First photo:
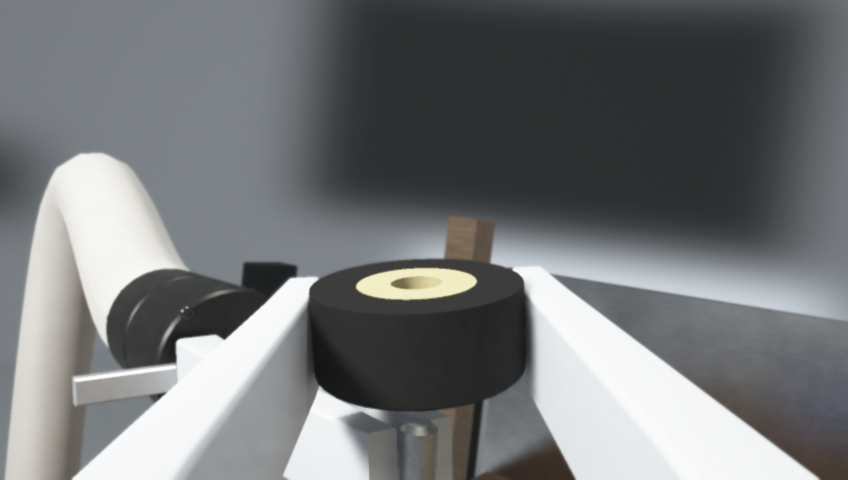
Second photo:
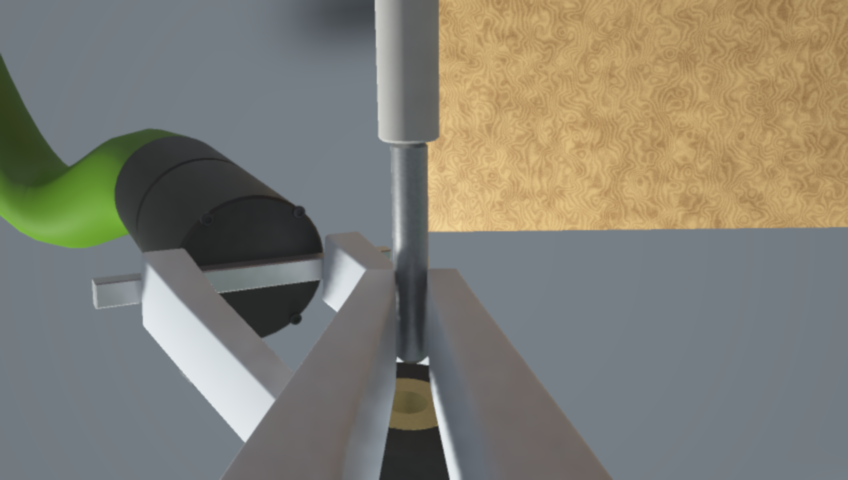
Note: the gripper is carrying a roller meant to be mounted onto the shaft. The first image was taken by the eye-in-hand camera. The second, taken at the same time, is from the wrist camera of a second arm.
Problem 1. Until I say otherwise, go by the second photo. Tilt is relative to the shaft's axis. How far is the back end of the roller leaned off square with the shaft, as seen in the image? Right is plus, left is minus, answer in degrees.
-5°

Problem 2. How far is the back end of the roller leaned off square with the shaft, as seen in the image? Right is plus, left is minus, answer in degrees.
-5°

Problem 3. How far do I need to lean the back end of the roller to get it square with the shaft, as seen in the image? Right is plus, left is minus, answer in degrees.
5°

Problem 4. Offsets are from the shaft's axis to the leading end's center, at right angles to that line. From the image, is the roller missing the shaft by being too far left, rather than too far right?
Yes

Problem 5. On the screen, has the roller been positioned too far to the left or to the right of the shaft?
It has been positioned too far to the left.

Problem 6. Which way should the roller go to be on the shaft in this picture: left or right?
right

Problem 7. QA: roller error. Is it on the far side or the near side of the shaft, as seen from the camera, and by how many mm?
Far side, 2.7 mm
